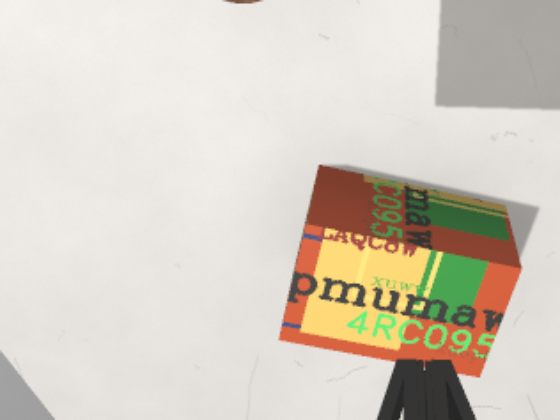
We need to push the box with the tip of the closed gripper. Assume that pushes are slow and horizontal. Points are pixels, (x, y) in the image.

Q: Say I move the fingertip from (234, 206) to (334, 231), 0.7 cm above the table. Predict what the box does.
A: It slides along with almost no turn.

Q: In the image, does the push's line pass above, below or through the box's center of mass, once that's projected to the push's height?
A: Through it

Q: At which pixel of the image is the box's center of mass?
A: (397, 269)

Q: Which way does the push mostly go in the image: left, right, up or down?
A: right
